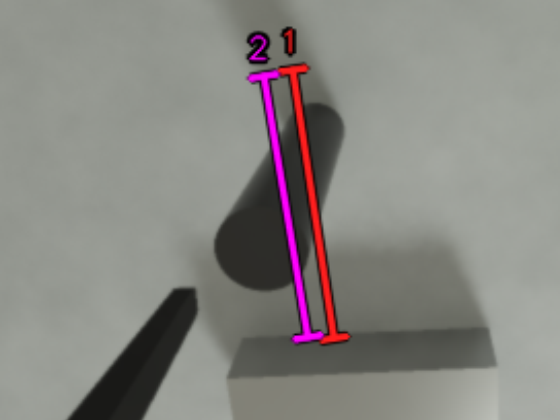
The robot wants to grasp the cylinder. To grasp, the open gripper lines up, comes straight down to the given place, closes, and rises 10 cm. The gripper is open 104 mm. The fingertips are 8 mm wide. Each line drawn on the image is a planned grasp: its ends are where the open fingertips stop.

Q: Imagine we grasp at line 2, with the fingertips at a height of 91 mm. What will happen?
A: It's held firmly, and lifts cleanly.
